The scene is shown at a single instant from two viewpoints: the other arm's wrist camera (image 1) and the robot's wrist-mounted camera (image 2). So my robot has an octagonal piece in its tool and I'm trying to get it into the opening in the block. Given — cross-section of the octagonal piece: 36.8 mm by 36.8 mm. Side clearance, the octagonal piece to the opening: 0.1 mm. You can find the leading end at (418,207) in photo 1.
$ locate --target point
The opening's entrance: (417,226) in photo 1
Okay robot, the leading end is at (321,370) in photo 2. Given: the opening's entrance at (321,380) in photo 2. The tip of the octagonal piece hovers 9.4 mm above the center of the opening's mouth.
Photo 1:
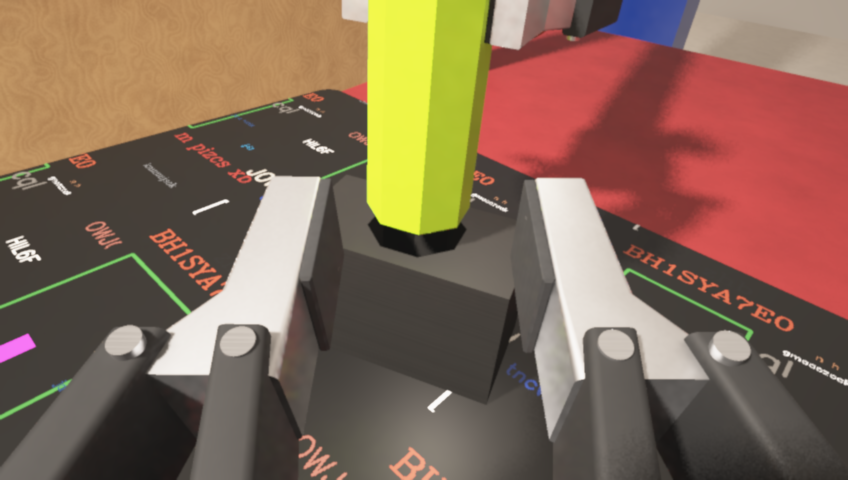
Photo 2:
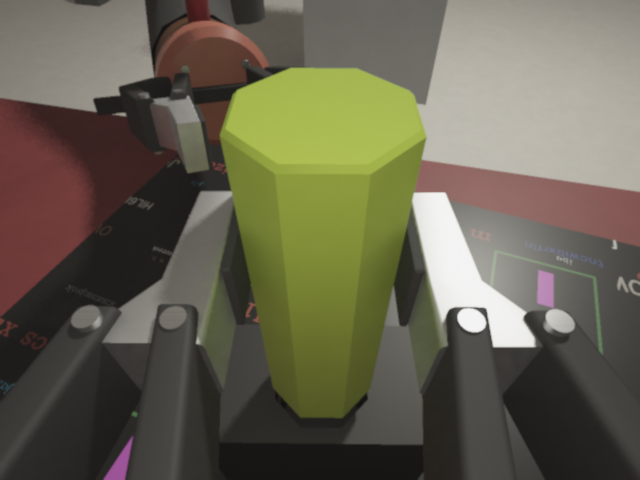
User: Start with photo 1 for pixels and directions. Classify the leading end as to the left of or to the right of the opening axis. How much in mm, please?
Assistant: 0 mm
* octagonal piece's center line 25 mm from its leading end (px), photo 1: (422,149)
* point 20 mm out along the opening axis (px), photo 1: (420,183)
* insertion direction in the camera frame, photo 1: [-0.07, 0.81, 0.59]
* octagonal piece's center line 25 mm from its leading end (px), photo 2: (321,338)
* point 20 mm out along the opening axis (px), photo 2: (321,357)
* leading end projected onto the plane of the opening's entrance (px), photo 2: (321,380)
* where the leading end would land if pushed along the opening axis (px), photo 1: (417,226)

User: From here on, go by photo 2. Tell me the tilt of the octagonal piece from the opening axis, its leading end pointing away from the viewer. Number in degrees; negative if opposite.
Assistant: 0
